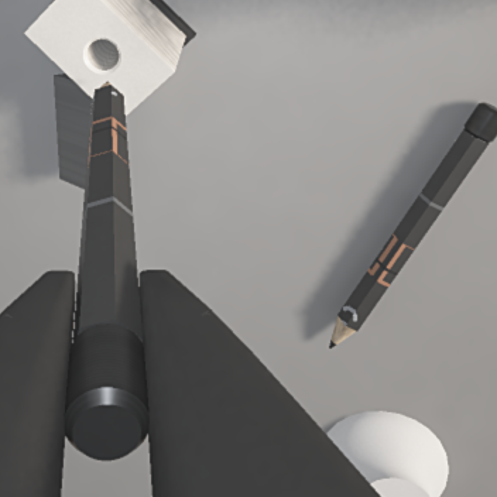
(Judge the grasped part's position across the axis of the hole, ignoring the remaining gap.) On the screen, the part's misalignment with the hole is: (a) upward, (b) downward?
(b) downward
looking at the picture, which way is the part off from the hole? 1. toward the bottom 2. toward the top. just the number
1
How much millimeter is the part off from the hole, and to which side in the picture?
2.6 mm to the right
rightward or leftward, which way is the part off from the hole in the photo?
rightward
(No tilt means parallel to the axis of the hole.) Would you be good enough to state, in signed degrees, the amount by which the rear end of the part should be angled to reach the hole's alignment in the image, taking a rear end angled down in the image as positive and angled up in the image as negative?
+4°
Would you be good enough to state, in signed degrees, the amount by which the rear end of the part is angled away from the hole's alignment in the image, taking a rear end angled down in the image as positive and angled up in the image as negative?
-4°
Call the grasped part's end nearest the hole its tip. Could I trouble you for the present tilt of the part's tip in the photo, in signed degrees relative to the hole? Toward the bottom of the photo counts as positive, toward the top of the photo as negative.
+4°
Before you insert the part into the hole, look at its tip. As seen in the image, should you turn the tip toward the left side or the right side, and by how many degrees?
The right side, 13 degrees
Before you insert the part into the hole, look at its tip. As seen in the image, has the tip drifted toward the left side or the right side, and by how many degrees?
The left side, 13 degrees
